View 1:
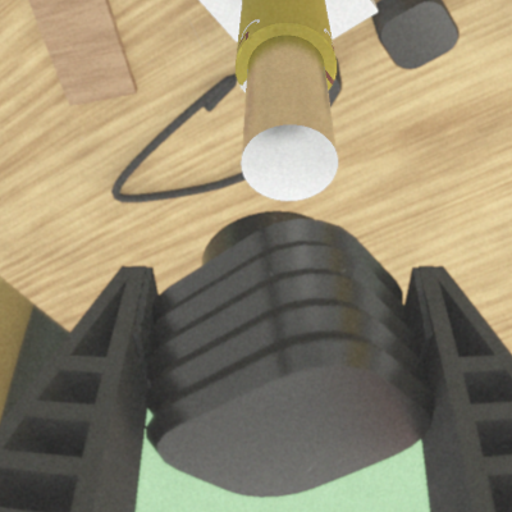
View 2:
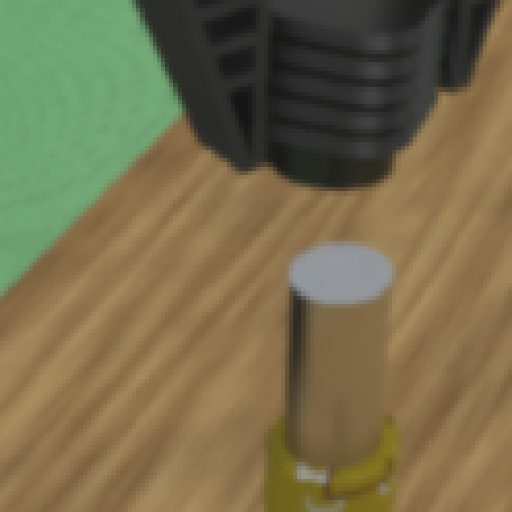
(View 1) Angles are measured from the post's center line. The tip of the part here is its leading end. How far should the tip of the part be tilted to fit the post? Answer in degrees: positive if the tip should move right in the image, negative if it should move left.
+5.7°
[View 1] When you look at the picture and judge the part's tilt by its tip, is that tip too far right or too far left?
The tip is too far left.
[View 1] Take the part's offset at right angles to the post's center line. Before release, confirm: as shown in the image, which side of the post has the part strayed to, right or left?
Left
